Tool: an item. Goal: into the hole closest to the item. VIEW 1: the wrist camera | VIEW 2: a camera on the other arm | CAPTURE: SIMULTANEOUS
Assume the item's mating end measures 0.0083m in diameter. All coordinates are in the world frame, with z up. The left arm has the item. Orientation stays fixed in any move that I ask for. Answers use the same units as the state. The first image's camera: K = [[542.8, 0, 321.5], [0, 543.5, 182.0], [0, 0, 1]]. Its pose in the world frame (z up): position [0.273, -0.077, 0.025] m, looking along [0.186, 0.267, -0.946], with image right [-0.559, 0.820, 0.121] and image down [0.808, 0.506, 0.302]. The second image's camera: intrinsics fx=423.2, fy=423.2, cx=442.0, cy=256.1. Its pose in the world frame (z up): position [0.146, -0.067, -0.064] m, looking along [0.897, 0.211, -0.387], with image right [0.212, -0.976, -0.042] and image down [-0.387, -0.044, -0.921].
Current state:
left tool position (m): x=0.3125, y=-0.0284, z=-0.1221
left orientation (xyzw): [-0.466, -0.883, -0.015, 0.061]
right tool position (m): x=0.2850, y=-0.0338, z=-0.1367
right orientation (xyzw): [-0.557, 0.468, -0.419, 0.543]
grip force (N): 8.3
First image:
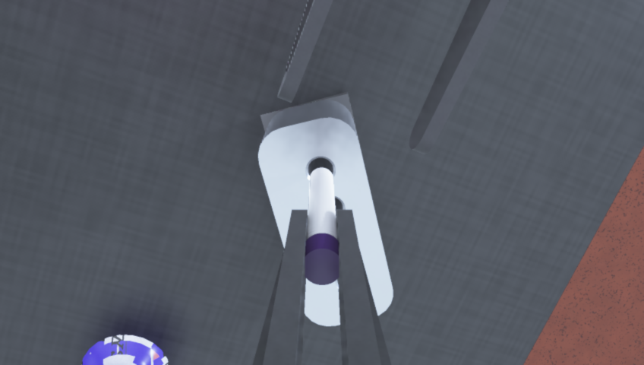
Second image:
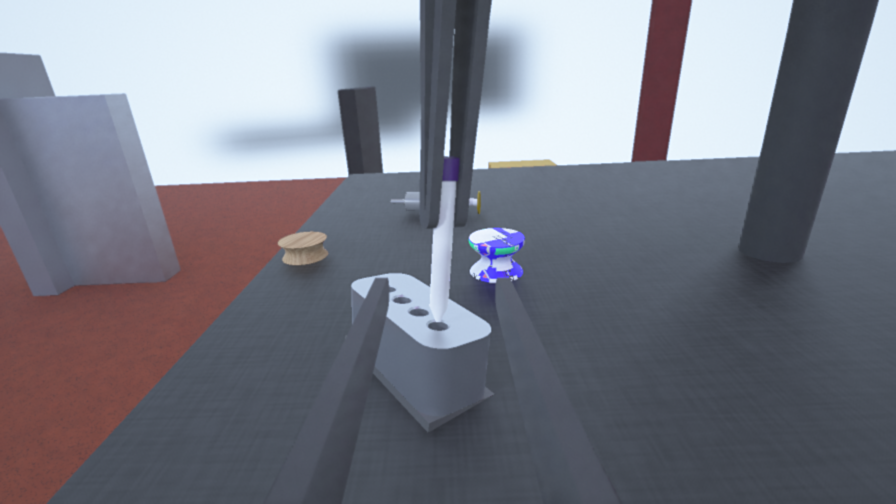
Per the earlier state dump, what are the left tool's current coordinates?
x=0.3125, y=-0.0284, z=-0.1221

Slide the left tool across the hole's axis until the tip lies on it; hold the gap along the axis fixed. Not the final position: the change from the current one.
x=0.0002, y=-0.0002, z=0.0000

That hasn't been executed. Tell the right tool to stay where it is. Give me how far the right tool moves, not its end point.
x=0.0000, y=0.0000, z=0.0000
